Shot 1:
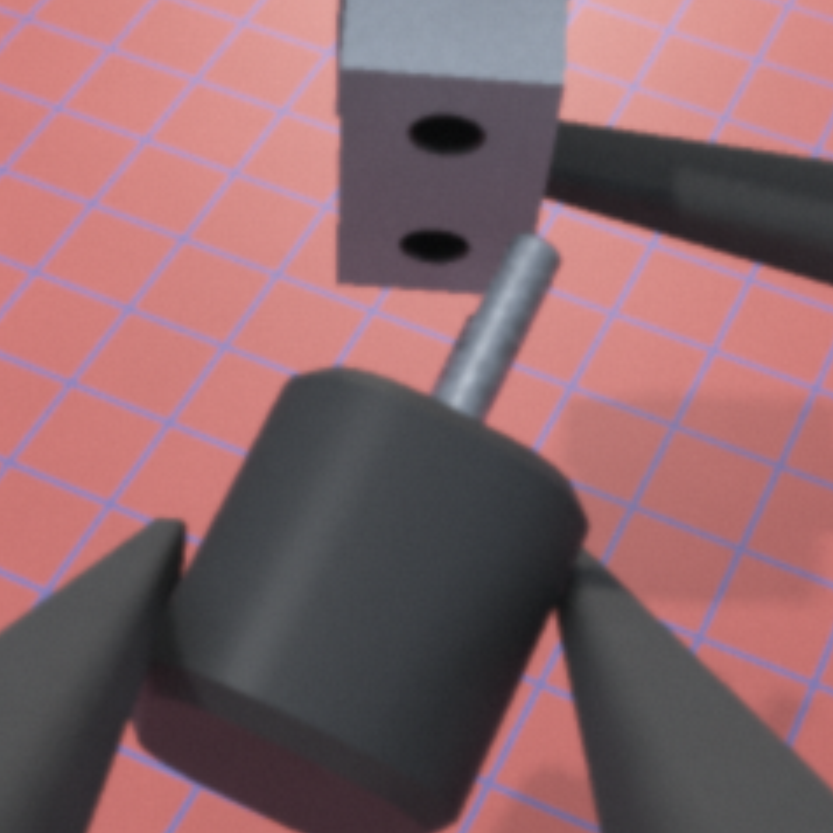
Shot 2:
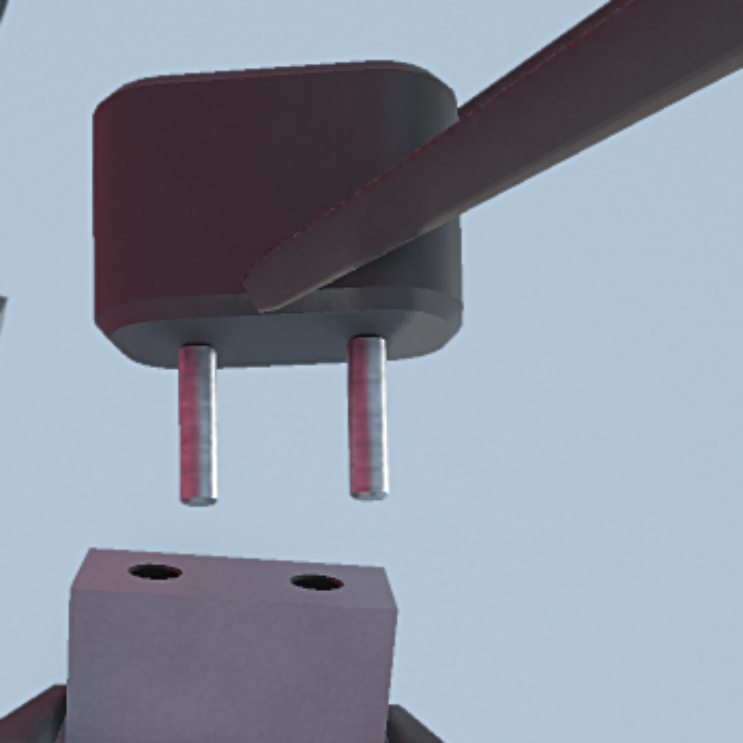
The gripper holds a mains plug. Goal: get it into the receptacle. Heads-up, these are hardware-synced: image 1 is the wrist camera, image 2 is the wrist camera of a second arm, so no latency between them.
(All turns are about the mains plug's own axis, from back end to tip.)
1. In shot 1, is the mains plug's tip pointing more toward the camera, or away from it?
away

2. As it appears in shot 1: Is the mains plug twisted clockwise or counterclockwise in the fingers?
clockwise

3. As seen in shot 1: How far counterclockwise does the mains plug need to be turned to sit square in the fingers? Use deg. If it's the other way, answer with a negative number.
7

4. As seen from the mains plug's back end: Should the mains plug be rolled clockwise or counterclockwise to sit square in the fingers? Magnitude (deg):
7 degrees counterclockwise
